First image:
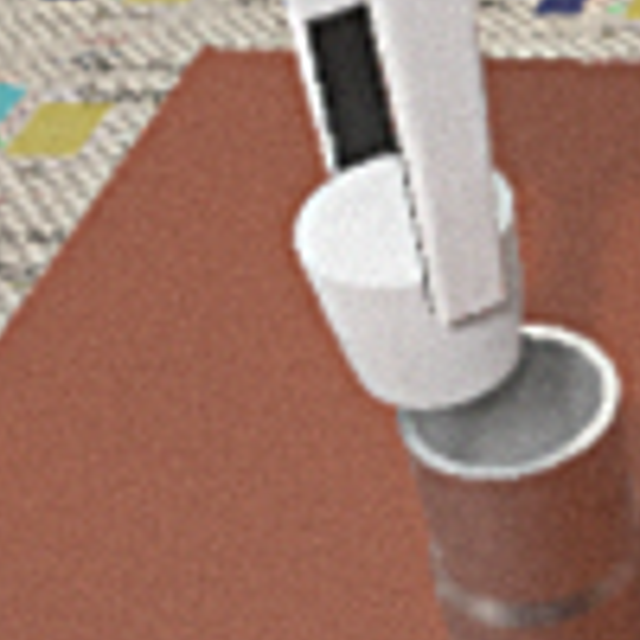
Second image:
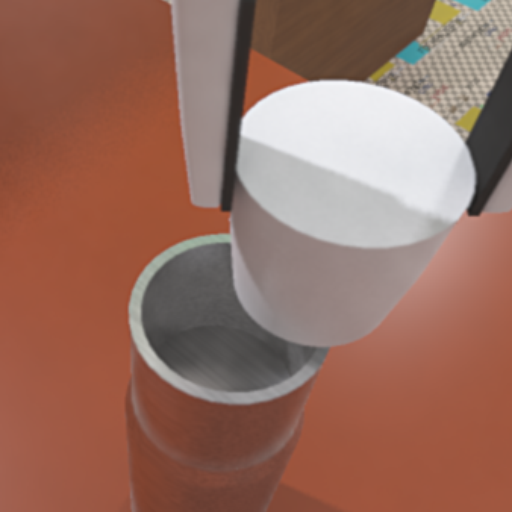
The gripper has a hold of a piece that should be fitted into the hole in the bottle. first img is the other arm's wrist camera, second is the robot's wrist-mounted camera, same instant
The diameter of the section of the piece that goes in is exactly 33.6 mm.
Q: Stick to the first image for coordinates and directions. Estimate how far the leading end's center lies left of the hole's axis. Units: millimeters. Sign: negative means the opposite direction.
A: 9
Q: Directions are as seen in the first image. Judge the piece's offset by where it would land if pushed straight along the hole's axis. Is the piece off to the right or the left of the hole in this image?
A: The left
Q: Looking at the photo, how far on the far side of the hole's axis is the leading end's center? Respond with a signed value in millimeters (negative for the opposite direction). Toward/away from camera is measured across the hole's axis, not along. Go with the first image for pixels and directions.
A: 13
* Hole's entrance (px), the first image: (507, 398)
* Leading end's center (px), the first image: (440, 350)
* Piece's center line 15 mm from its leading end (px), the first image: (422, 285)
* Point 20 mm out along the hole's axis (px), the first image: (488, 311)
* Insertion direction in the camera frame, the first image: [0.06, 0.73, 0.68]
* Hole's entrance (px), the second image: (231, 312)
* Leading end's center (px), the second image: (312, 280)
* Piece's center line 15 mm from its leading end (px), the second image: (330, 224)
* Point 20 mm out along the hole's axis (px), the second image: (244, 241)
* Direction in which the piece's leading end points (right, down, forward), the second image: [-0.02, 0.54, 0.84]
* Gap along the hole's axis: 3 mm
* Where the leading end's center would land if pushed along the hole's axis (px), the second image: (308, 291)
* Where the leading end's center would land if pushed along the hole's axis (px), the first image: (443, 364)
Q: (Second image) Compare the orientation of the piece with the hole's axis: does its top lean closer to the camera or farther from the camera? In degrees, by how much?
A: 1° farther
